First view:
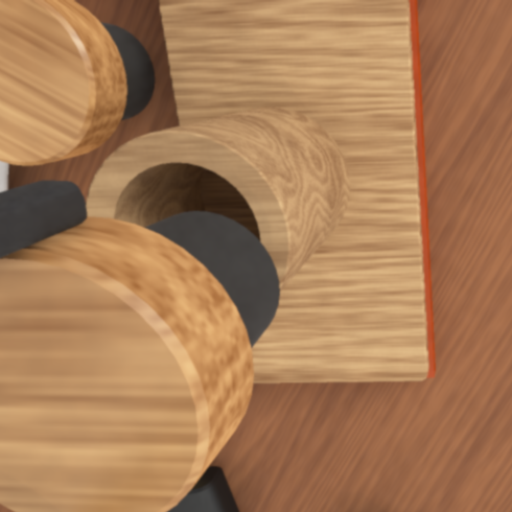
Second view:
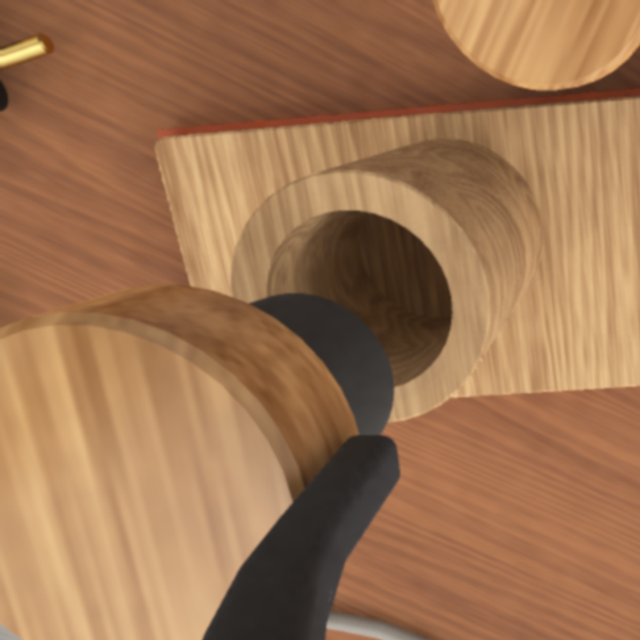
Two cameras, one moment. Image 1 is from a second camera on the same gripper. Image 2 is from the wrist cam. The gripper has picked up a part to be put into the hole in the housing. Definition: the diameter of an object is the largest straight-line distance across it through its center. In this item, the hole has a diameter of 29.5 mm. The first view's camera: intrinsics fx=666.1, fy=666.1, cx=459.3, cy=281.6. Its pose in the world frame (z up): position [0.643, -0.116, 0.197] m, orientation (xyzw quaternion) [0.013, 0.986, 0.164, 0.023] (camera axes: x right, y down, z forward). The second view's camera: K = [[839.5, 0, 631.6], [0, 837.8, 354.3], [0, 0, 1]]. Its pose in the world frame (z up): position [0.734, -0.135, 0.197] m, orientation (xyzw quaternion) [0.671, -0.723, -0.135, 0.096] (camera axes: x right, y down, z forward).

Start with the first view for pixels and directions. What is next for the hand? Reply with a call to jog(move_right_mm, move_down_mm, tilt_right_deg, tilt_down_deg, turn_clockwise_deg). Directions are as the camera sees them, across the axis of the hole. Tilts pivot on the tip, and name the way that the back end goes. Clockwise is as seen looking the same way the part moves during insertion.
jog(-8.5, -5.3, 4, -2, 0)
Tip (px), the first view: [209, 282]
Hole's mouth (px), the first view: [187, 236]
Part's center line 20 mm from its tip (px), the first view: [150, 327]
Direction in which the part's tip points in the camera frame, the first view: [0.10, -0.35, 0.93]
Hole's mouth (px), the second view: [359, 303]
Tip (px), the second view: [305, 382]
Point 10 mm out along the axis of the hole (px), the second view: [335, 321]
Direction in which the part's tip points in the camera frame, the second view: [0.07, -0.27, 0.96]
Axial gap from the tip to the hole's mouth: 11.9 mm
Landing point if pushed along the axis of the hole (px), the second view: [335, 355]
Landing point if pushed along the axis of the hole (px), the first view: [232, 262]

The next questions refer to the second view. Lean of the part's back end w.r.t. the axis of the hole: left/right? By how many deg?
2° left

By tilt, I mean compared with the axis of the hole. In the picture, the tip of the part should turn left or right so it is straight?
left
